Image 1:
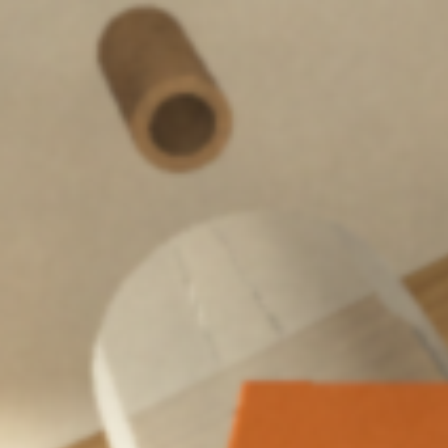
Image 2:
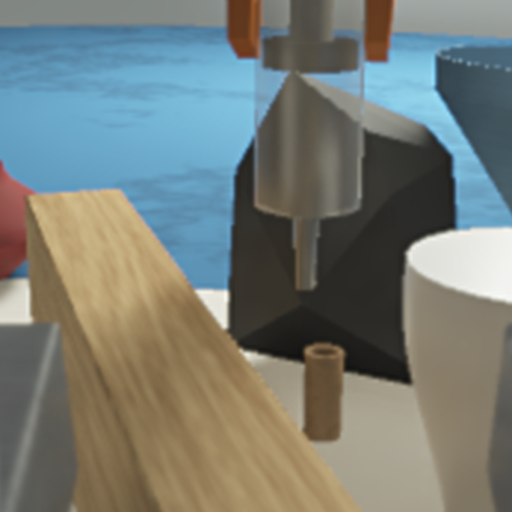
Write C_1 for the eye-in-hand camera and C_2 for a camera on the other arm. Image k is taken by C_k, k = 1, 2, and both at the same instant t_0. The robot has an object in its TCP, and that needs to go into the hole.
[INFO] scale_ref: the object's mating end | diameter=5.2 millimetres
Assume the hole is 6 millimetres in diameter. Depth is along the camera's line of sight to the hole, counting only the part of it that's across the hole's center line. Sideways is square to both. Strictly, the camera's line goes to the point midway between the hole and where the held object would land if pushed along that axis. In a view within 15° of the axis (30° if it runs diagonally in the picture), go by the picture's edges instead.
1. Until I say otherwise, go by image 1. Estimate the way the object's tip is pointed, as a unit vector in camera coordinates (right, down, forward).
[-0.32, -0.30, 0.90]
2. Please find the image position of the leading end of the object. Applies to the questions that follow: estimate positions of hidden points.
(200, 248)
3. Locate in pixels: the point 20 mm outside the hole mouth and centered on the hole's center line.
(232, 217)
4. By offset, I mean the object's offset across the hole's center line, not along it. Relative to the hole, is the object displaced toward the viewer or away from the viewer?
Away from the viewer
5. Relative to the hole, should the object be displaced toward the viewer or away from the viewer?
Toward the viewer
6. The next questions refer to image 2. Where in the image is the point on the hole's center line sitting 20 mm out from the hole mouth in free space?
(327, 266)
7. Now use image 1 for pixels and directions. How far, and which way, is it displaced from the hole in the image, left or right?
3 mm left
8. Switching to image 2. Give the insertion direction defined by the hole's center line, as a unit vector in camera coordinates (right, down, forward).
[-0.02, 0.92, 0.40]
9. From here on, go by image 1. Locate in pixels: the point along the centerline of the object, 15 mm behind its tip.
(242, 332)
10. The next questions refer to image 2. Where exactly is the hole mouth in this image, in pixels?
(324, 351)
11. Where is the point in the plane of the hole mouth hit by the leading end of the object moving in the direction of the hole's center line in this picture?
(303, 348)
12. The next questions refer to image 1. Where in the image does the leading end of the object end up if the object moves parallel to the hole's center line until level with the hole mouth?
(166, 179)
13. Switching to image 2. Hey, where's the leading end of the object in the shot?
(304, 287)
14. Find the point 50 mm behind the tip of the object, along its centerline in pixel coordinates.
(310, 65)
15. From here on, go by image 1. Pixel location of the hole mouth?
(182, 125)
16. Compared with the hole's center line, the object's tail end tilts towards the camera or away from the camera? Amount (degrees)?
0°
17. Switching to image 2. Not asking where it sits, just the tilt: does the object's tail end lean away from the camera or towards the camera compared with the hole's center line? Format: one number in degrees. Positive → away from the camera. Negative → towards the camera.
0
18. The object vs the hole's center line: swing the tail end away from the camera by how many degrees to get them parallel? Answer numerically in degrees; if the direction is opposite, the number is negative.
0
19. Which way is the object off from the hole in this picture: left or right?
left
